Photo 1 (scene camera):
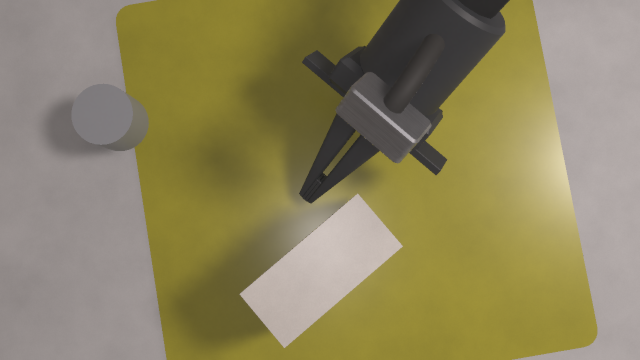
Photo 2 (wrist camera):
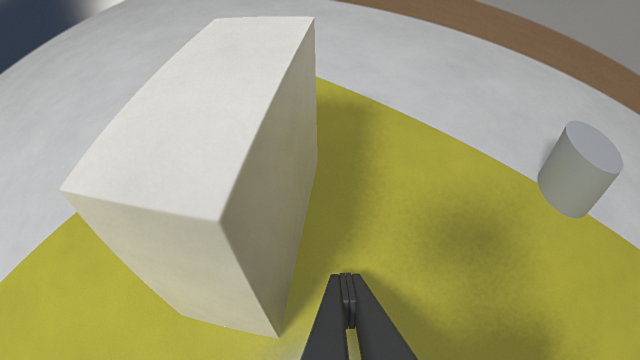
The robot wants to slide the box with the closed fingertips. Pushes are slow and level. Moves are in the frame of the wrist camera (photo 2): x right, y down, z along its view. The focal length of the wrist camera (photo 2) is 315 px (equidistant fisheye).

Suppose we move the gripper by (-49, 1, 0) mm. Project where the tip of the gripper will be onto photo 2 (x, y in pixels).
(235, 284)

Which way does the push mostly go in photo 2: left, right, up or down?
left

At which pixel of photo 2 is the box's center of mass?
(238, 170)

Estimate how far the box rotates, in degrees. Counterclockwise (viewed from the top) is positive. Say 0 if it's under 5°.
-27

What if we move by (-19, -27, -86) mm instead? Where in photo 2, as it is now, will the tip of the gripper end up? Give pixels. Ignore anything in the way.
(271, 301)

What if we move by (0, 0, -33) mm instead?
(352, 316)

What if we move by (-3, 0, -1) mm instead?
(337, 286)

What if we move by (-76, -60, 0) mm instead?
(176, 150)
